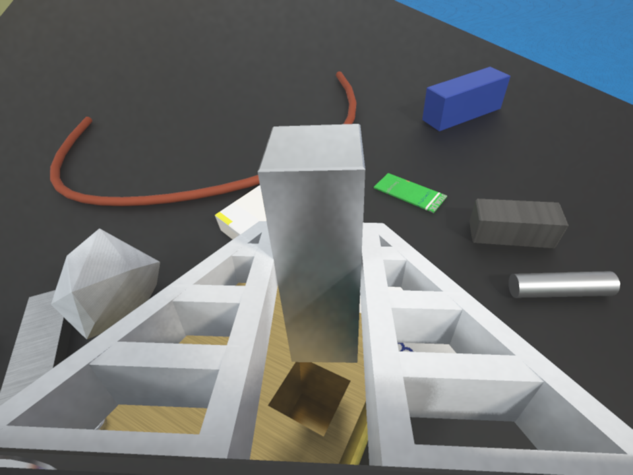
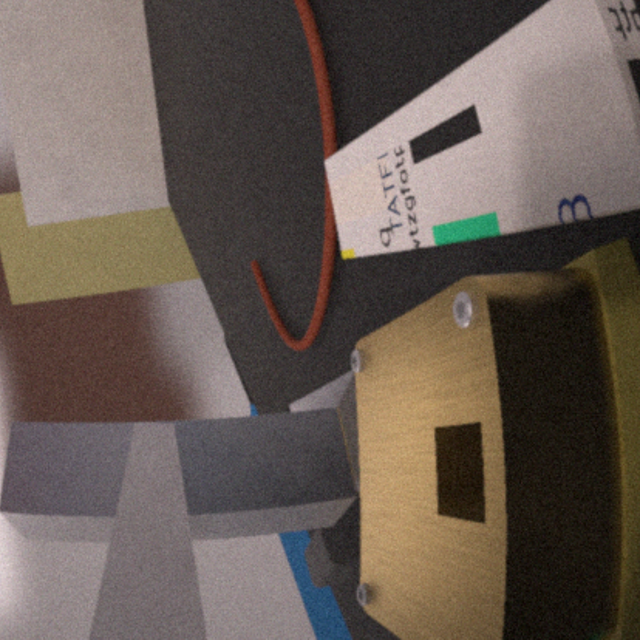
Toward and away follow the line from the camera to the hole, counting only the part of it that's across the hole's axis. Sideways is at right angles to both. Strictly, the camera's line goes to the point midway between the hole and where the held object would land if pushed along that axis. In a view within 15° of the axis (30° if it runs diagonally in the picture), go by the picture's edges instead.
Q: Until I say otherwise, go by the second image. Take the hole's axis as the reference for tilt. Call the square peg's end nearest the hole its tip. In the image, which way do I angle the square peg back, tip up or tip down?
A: Tip down
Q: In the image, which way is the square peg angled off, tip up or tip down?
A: Tip up
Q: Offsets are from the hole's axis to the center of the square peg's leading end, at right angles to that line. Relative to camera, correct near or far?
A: Far
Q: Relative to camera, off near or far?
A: Near
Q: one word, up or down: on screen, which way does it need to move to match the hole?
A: down
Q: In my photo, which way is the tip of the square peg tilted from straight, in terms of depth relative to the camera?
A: Toward the camera
